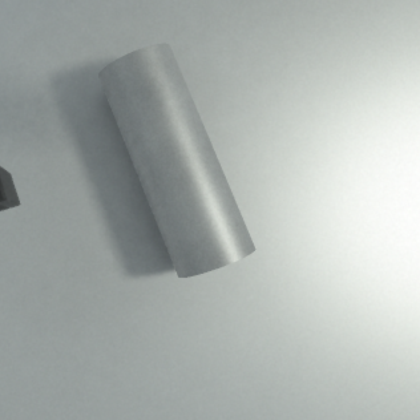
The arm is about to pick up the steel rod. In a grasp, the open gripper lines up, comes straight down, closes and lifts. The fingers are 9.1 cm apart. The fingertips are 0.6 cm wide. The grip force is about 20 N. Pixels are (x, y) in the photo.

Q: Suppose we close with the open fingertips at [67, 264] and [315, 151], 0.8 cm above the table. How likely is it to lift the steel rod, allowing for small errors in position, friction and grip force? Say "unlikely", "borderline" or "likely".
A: likely
